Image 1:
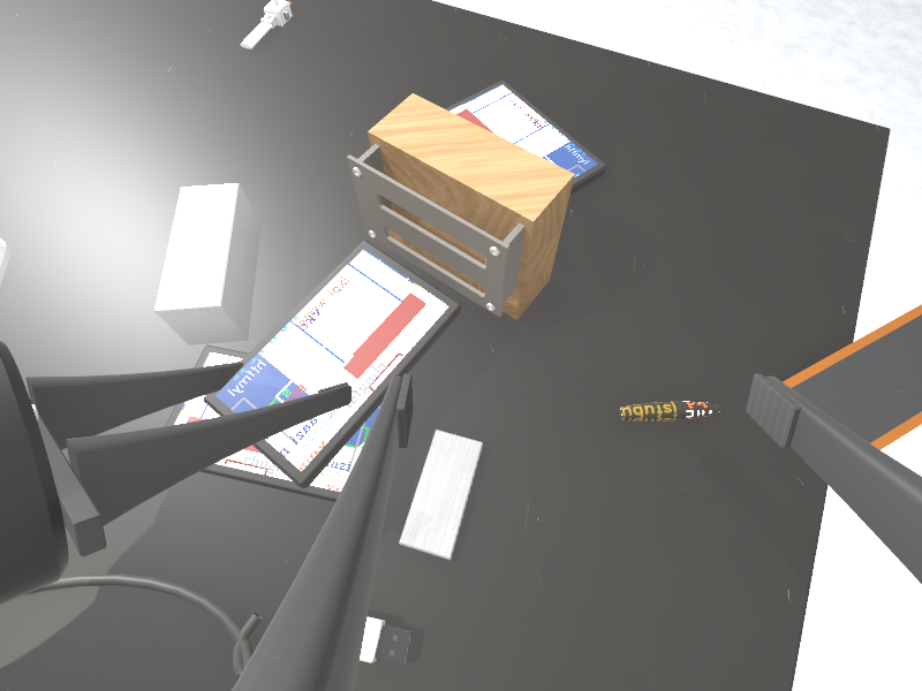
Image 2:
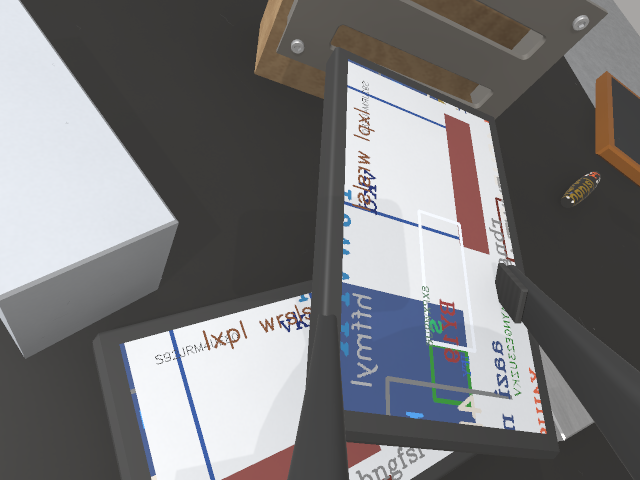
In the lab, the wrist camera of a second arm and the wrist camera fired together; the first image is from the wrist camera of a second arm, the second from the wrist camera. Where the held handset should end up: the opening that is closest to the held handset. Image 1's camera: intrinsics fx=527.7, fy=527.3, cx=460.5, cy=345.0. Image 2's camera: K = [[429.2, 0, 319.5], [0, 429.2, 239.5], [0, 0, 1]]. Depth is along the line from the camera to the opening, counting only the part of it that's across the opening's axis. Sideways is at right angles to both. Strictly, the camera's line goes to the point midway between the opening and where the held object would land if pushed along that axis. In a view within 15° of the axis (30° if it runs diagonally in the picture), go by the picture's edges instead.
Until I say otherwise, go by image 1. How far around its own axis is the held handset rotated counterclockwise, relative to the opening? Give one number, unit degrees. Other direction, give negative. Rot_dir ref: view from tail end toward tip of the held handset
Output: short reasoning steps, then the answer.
Across its tip, its midline runs from (368, 243) to (460, 306)
Matched to the opening, that would run from (368, 244) to (460, 305)
So it's rolled about 1° clockwise
=> -1
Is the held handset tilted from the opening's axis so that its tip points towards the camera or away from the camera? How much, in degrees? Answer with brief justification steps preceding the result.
If it were straight, the held handset would be seen about 66° from end-on
It's seen about 70° from end-on
Its tail end leans 70 - 66 = 4° away from the camera, so its tip points towards the camera
=> towards, 4°
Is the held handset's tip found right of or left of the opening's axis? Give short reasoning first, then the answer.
Tip at (413, 273), opening at (432, 261)
Gap along the axis ≈ 12.1 mm
Pushed straight in, it lands at (428, 257)
Its miss has a component of 5.2 px left
Scale that way ≈ 2.01 px/mm
Offset = 5.2 / 2.01 = 2.6 mm
=> left
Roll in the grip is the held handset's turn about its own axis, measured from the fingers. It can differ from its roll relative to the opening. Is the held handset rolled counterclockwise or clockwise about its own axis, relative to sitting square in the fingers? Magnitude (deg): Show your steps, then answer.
Across its tip, its midline runs from (368, 243) to (460, 306)
Square in the fingers, that would run from (377, 260) to (454, 289)
So it's rolled about 25° clockwise
=> clockwise, 25°
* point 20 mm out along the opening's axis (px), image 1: (407, 288)
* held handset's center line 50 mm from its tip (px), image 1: (343, 347)
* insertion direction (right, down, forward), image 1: [0.60, -0.71, 0.37]
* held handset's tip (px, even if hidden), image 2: (414, 90)
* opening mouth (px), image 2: (415, 70)
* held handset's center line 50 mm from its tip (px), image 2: (424, 218)
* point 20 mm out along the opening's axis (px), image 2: (422, 110)
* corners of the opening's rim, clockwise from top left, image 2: (340, 24), (494, 91), (477, 108), (328, 47)
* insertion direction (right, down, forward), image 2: [0.00, -0.86, 0.51]
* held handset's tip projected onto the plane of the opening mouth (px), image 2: (410, 66)
